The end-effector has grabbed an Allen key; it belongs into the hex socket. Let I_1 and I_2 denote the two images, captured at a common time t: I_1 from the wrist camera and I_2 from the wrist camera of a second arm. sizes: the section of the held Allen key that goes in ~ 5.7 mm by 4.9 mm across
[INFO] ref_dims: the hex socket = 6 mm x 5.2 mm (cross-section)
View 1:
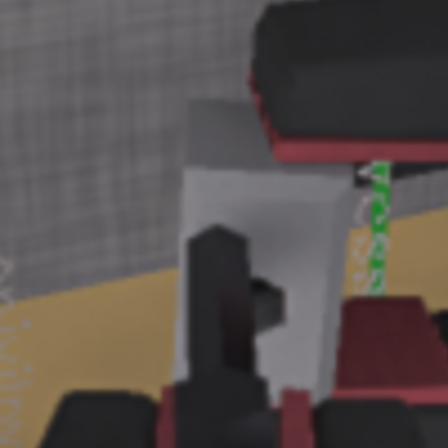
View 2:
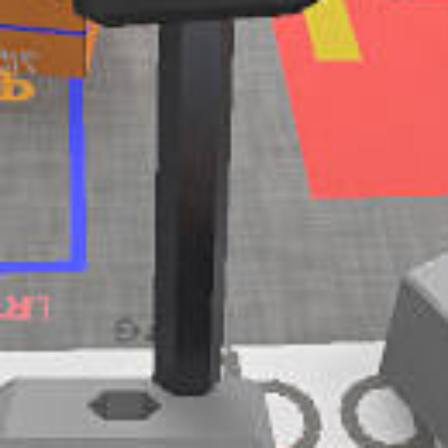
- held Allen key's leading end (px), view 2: (187, 383)
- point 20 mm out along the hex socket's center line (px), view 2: (123, 160)
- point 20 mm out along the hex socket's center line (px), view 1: (256, 446)
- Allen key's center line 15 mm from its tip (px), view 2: (191, 210)
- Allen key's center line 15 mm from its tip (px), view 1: (221, 348)
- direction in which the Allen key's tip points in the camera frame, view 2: [-0.01, 0.96, 0.29]
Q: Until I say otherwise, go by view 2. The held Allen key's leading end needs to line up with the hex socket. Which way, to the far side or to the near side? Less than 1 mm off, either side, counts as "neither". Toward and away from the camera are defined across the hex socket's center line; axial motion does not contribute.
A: near side
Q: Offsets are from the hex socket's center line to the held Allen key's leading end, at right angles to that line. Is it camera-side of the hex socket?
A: No.
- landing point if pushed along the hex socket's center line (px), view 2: (186, 385)
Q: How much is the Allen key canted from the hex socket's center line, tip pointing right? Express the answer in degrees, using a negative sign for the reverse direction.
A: -1
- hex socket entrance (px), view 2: (124, 404)
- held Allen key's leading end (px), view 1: (217, 252)
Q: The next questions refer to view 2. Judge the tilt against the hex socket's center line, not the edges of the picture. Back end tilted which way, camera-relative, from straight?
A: Toward the camera.
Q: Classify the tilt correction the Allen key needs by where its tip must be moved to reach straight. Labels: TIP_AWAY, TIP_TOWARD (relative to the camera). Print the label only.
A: TIP_TOWARD
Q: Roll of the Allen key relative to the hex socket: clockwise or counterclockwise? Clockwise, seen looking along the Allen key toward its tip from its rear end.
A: counterclockwise
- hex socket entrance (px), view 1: (254, 307)
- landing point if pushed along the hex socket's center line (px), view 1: (217, 251)
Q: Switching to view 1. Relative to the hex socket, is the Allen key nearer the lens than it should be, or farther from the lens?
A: Nearer
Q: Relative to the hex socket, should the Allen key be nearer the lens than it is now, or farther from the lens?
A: Farther
